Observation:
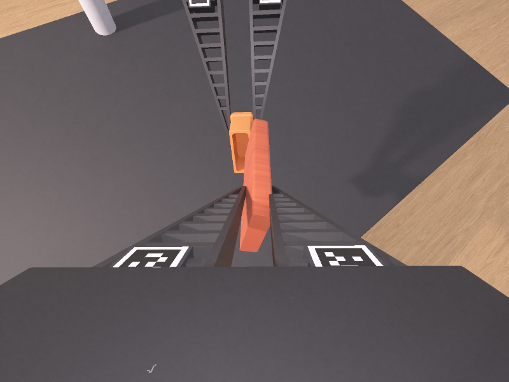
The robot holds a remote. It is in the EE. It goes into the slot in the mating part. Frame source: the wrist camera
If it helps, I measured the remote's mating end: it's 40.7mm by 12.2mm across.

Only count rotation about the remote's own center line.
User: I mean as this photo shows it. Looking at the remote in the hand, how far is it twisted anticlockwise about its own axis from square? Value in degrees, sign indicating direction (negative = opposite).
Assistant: -15
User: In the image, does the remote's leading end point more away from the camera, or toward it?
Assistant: away
